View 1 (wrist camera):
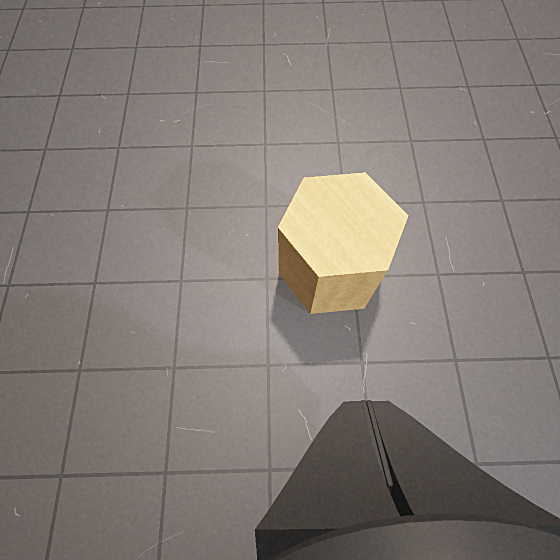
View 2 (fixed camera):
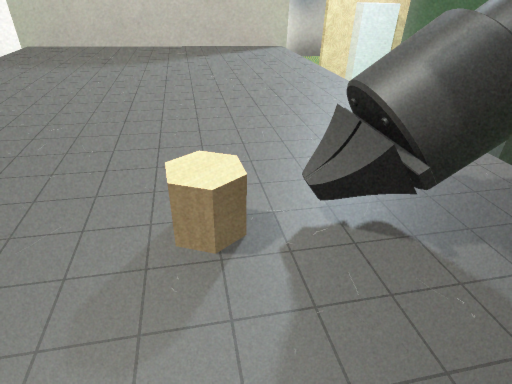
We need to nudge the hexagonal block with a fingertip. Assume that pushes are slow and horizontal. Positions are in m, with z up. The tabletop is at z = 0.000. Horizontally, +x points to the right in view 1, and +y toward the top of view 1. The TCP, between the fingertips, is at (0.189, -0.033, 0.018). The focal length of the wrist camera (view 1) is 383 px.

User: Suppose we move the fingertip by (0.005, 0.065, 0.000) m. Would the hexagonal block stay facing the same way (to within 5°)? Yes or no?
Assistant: No

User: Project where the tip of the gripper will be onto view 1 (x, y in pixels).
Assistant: (363, 235)

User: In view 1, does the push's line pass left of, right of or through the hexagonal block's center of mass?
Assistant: Right of it
